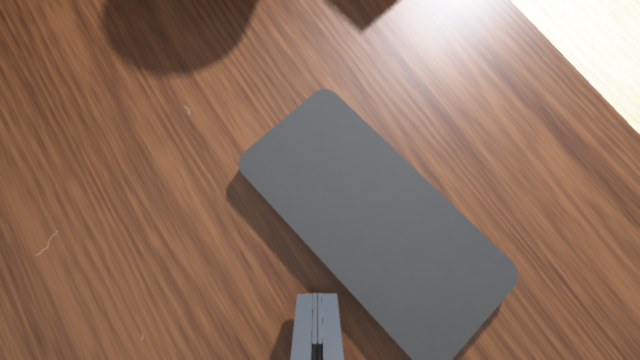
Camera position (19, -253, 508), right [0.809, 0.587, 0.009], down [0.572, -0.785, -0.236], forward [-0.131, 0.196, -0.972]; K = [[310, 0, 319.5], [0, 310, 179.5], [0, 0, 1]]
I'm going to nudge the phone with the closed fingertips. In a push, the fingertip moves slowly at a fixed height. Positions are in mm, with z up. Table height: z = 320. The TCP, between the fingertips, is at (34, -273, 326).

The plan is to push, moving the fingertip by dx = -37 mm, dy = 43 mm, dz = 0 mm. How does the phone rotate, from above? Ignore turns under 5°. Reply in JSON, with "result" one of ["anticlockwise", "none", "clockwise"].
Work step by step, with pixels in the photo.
The push goes from (317, 302) to (309, 201).
In the photo, it goes mostly up.
The center of mass is at (371, 217).
The push's line passes left of the center of mass.
Pushing up, left of the center of mass, turns it clockwise.
Answer: {"result": "clockwise"}

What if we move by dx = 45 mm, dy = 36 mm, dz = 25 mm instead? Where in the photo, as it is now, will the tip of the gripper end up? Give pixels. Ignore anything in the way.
(436, 303)

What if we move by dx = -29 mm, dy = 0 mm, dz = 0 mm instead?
(275, 269)
